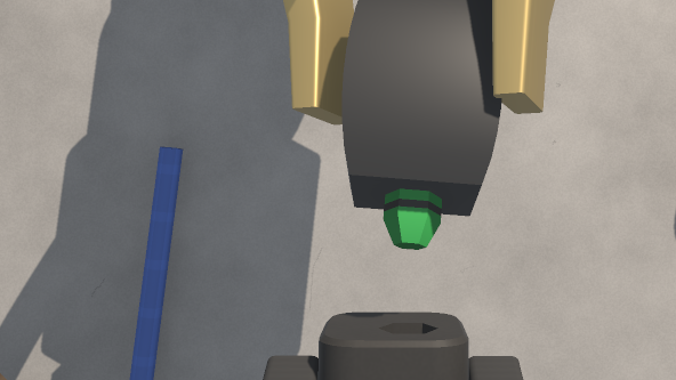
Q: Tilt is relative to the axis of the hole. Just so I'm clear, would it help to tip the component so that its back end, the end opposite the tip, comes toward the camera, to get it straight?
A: Yes
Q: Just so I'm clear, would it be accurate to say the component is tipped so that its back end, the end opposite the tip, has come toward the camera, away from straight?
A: No
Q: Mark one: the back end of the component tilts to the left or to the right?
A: right
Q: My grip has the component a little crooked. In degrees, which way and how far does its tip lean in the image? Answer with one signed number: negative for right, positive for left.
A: 4°
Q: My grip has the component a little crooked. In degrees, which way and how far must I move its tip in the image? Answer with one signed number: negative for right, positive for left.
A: -4°
